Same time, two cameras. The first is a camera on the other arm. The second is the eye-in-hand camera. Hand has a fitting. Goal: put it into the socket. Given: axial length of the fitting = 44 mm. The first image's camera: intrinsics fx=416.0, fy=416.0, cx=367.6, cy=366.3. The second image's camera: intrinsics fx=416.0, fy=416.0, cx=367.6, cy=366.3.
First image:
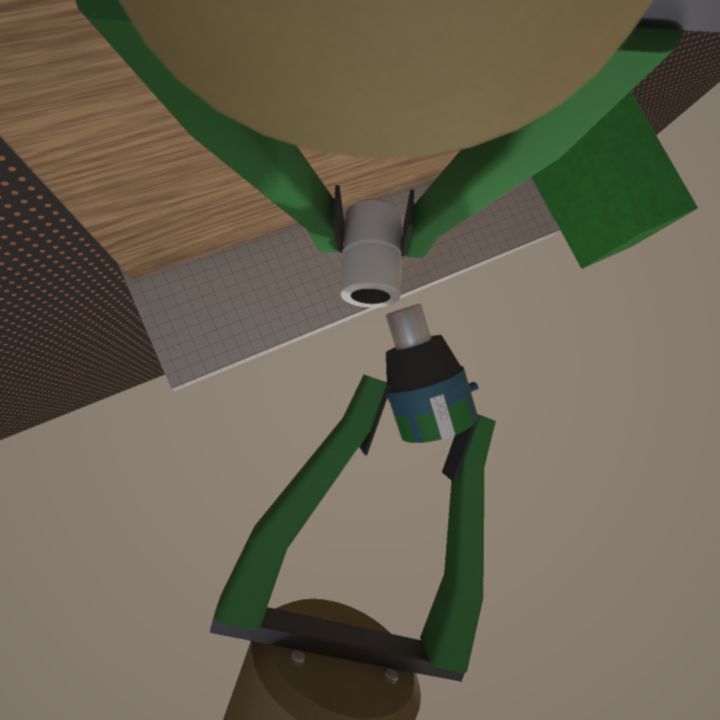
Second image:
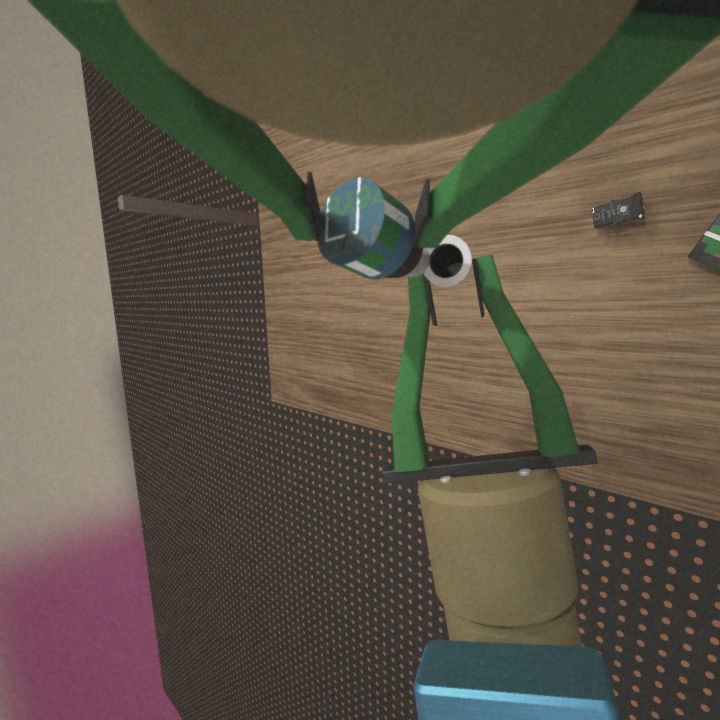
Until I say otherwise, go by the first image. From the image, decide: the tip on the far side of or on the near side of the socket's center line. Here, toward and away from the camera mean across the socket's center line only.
Far side

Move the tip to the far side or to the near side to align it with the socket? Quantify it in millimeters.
Near side, 2.6 mm

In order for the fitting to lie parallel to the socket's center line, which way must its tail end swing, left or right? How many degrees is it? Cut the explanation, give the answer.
Left, 19.0 degrees

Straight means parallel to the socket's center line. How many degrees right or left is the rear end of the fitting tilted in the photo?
19.0° right.

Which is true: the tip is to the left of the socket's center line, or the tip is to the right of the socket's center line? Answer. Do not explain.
Right

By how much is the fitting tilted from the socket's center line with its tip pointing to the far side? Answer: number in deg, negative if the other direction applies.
-22.5

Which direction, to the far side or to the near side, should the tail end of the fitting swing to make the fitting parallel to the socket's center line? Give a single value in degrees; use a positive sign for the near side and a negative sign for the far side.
22.5

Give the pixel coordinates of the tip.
[402, 308]

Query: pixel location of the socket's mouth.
[370, 296]

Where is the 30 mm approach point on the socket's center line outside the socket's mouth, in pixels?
[367, 382]

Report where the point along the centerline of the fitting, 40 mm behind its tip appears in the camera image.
[435, 416]

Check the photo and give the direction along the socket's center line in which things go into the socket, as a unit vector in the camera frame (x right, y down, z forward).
[0.04, -0.97, 0.23]

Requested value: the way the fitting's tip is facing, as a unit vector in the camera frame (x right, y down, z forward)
[-0.30, -0.94, -0.14]

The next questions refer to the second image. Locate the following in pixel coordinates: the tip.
[416, 261]

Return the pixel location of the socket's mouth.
[446, 260]

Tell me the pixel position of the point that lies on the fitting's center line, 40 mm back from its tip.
[355, 225]

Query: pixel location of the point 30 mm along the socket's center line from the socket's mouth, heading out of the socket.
[440, 258]

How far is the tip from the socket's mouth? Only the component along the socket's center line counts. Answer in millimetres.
3.1 mm

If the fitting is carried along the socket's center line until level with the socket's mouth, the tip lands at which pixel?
[417, 261]

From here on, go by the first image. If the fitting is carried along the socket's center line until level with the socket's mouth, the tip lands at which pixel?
[403, 300]

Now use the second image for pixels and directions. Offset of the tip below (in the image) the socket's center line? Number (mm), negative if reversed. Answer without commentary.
0.3

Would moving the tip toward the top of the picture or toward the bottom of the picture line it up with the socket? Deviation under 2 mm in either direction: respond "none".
none
